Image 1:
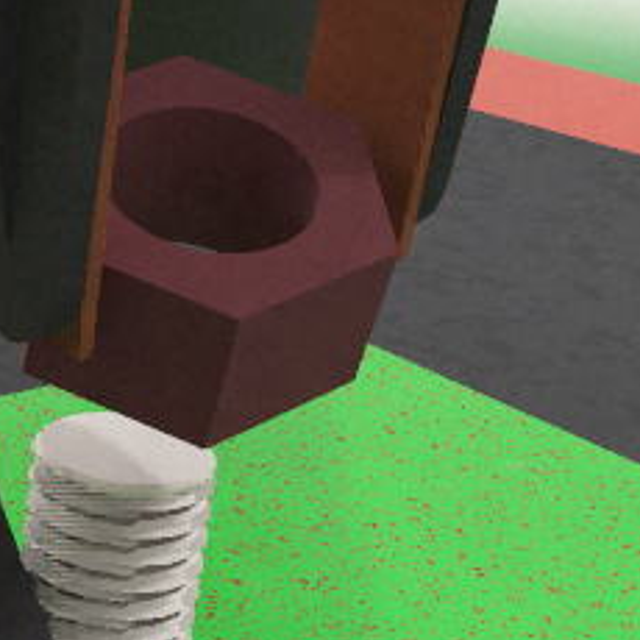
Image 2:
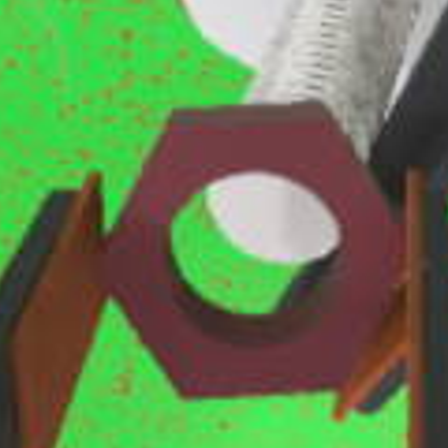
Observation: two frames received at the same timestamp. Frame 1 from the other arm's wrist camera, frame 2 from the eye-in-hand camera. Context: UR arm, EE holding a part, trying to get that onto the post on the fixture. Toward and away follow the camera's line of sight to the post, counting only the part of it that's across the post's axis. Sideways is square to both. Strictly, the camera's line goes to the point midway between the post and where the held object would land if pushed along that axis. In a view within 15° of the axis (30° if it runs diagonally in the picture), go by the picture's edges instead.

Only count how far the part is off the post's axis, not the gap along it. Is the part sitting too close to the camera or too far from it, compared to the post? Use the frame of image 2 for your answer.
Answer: Too close
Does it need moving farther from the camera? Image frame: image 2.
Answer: Yes.
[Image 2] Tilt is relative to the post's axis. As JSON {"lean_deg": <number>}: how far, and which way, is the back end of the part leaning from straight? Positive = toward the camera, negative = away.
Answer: {"lean_deg": 24}
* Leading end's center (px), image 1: (178, 311)
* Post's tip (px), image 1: (125, 446)
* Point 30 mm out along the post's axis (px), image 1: (171, 94)
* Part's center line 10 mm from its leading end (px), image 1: (200, 214)
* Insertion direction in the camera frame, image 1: [-0.10, 0.91, 0.41]
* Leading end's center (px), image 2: (255, 232)
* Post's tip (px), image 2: (278, 204)
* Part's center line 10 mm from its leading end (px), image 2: (255, 253)
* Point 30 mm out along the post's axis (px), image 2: (213, 369)
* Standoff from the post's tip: 14.1 mm
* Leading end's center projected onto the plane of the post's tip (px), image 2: (283, 162)
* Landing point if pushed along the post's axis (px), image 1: (155, 473)
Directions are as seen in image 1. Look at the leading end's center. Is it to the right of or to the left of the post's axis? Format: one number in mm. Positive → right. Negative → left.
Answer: 2.7
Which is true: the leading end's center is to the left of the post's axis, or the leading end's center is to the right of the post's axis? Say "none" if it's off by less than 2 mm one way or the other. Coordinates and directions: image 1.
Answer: Right
